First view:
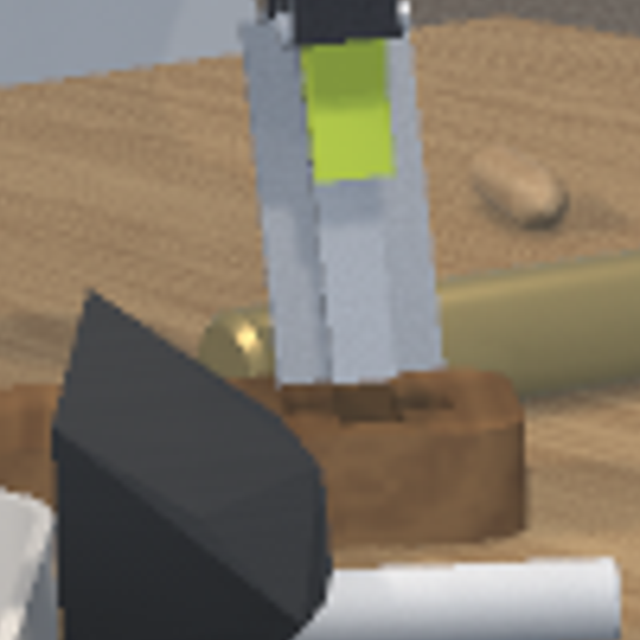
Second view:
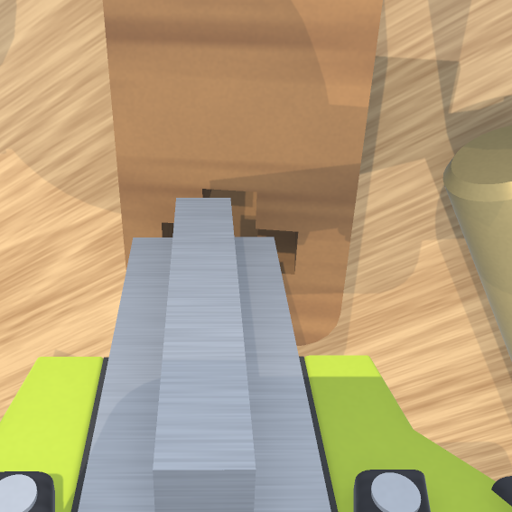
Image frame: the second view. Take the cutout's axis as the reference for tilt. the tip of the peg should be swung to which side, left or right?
right

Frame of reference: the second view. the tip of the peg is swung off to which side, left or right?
left

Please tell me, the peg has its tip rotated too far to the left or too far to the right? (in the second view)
Too far to the left.

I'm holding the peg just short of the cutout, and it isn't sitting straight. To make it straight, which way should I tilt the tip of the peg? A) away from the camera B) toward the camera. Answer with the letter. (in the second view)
B

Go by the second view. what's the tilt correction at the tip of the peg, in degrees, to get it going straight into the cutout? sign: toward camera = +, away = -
+5°

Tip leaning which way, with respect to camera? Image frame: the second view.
Away from the camera.

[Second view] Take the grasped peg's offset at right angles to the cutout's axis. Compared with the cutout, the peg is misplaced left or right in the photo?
Left
